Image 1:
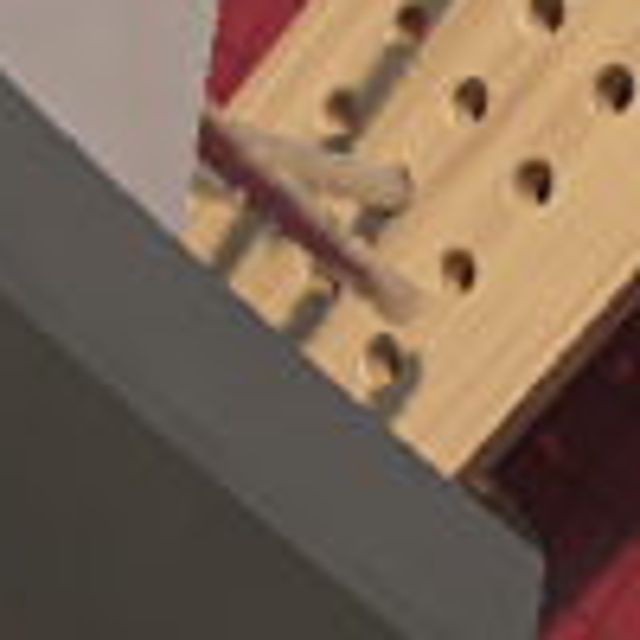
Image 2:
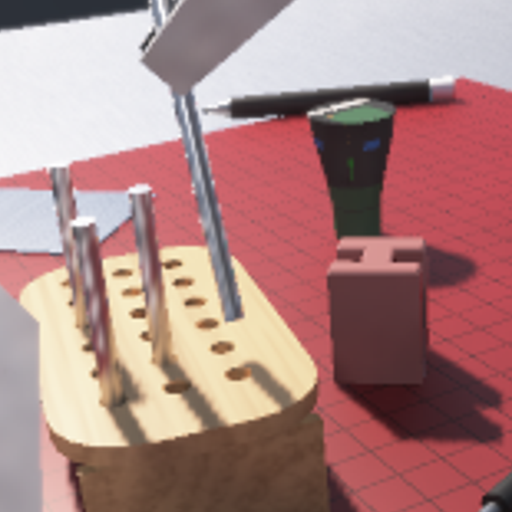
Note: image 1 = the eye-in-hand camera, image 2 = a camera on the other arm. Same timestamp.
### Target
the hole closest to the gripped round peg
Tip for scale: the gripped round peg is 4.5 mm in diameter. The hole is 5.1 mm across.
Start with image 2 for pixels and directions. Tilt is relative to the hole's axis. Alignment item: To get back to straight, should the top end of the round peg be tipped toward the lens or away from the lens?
The top end should be tipped 17° toward the lens.
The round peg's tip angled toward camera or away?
toward
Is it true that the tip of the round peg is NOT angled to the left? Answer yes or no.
yes
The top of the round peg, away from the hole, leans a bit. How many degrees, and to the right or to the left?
7° to the left
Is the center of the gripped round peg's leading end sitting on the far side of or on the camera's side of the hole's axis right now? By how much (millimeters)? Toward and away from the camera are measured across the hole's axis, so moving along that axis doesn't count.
3 mm to the camera's side
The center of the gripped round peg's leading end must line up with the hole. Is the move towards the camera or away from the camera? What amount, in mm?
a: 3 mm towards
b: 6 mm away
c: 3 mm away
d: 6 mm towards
c
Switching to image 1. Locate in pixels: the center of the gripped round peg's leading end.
(400, 304)
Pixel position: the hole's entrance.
(453, 274)
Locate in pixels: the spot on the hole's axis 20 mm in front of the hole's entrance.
(324, 243)
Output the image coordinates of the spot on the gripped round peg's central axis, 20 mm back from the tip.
(304, 220)
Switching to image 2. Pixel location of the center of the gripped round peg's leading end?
(234, 319)
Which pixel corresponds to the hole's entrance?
(222, 347)
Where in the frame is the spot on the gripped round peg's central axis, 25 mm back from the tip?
(207, 202)
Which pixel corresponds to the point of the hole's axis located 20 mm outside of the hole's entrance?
(212, 261)
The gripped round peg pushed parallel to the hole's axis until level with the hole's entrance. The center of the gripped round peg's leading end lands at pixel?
(238, 351)
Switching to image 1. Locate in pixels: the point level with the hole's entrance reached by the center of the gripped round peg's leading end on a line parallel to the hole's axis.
(446, 314)
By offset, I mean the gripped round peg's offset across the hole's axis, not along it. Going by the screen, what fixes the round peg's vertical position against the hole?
Bring it higher
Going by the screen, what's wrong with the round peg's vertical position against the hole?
It's low
